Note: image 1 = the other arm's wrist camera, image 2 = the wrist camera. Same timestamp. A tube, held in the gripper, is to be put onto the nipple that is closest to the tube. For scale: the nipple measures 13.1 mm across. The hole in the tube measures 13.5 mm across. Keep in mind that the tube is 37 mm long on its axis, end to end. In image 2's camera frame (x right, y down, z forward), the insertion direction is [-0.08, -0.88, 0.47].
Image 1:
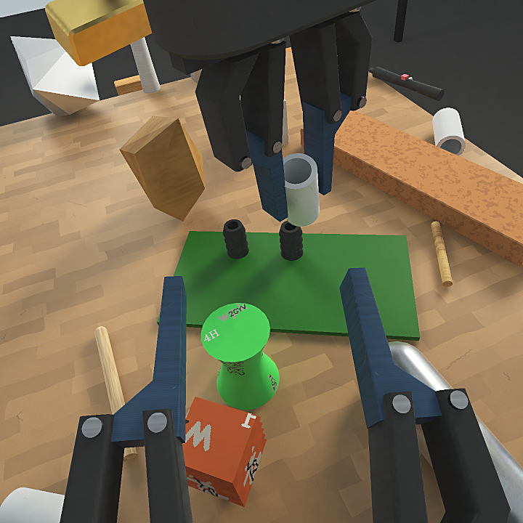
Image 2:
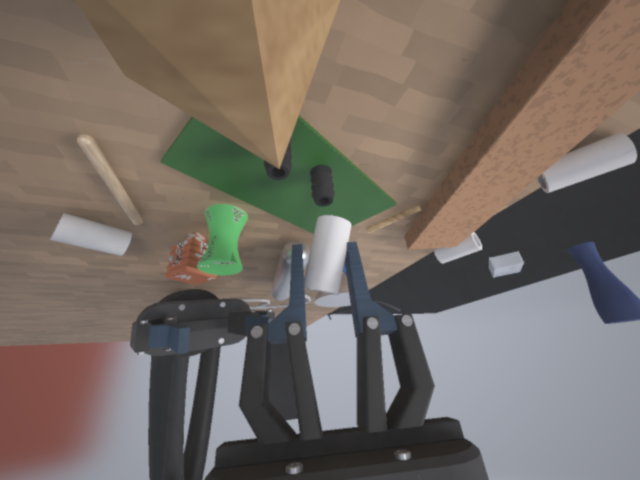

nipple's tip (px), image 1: [290, 226]
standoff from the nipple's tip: 10.6 mm
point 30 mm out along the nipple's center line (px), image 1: [287, 181]
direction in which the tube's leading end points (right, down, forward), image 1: [0.15, 0.36, 0.92]
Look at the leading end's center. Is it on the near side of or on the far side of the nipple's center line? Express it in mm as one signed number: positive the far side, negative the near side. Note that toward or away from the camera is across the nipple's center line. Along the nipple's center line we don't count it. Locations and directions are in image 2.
5.0
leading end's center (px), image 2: [334, 221]
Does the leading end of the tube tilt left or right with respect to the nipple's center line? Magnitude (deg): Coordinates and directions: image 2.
right, 17.4°
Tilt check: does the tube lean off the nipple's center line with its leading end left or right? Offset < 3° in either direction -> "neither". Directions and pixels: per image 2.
right
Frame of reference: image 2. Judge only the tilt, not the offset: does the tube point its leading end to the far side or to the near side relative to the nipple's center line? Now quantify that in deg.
near side, 12.4°
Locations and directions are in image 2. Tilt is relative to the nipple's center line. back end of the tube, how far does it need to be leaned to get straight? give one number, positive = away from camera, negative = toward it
-12.4°
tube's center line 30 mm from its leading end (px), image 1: [297, 179]
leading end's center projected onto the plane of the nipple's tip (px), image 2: [332, 205]
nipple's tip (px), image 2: [323, 201]
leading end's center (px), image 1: [301, 210]
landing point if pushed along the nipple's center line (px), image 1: [302, 225]
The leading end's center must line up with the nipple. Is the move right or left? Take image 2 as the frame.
left
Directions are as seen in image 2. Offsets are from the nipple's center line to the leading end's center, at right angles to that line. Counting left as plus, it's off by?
-4.4 mm
